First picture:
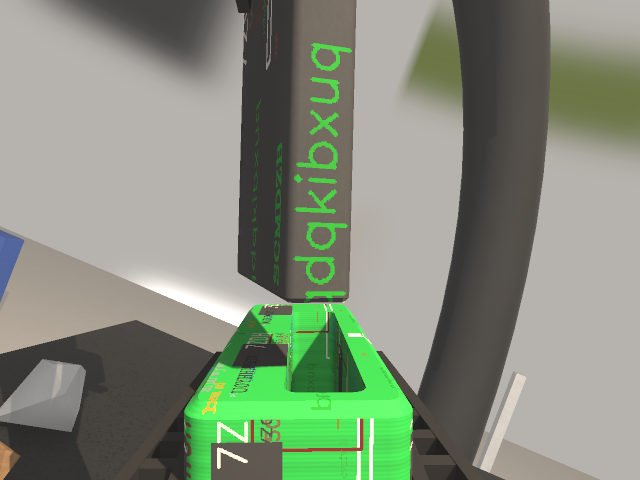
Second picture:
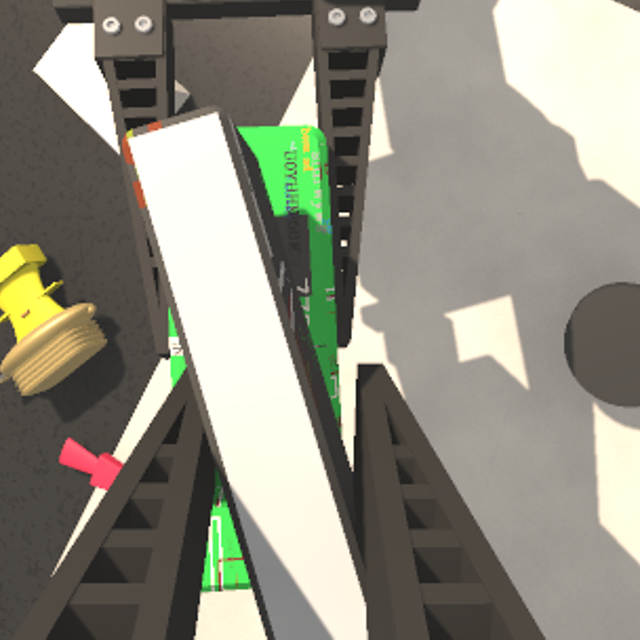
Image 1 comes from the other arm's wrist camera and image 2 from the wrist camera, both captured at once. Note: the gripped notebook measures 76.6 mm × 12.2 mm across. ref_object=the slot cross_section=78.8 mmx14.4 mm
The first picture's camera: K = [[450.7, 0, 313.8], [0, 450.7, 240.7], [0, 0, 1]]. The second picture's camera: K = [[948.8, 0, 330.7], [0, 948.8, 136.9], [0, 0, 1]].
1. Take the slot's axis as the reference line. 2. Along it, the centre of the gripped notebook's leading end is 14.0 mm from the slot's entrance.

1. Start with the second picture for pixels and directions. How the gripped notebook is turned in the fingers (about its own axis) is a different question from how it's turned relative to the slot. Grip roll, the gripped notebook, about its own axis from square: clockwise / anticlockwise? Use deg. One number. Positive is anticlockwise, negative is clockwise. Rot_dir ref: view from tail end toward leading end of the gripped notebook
+18
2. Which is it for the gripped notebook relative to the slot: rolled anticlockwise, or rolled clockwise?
Anticlockwise
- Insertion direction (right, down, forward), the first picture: [0.00, 1.00, 0.02]
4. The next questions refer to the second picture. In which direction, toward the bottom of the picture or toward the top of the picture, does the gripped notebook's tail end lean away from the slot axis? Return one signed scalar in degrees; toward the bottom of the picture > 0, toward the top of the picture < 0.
+2
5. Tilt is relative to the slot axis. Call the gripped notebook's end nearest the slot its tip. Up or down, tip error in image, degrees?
Up 2°
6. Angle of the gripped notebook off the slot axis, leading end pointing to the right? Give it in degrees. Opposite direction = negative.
+1
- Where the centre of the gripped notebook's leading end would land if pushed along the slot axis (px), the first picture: (276, 338)
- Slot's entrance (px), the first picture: (317, 338)
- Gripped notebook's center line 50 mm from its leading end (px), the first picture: (281, 89)
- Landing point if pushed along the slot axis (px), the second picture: (279, 325)
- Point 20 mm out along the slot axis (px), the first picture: (317, 260)
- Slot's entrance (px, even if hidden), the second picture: (232, 326)
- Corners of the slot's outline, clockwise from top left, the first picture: (291, 311), (333, 311), (368, 392), (283, 392)
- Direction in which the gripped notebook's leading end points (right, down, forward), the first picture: [-0.03, 1.00, -0.01]
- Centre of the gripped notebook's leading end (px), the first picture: (276, 283)
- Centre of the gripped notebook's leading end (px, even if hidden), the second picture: (279, 332)
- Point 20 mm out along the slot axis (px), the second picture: (229, 336)
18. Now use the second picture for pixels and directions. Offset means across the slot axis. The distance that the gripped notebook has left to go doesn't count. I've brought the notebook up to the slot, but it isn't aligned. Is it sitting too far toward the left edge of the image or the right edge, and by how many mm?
The right edge, 10.5 mm
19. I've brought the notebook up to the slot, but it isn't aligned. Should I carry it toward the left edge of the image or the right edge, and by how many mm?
The left edge, 10.5 mm
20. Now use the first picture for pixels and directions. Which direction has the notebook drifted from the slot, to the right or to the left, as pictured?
It has drifted to the left.
